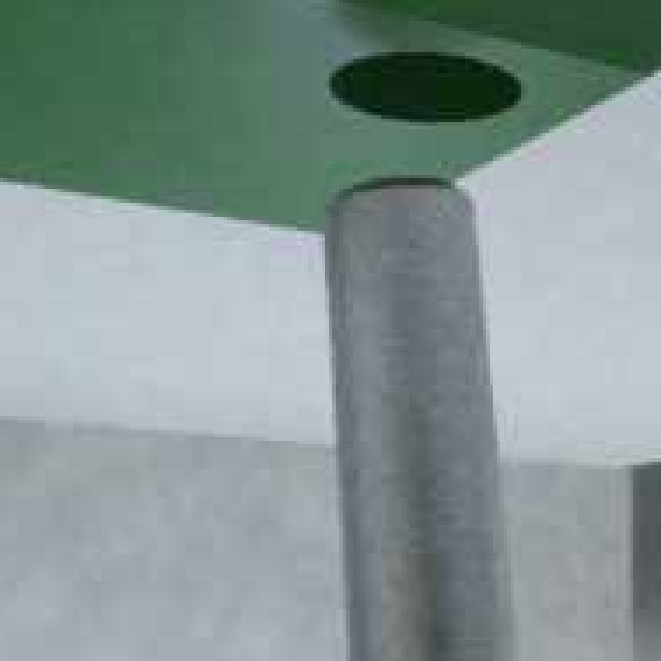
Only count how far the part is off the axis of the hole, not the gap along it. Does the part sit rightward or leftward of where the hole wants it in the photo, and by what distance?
Leftward, 2 mm
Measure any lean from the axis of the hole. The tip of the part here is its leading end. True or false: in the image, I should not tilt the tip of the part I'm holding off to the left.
True
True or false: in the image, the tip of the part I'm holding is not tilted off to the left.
False
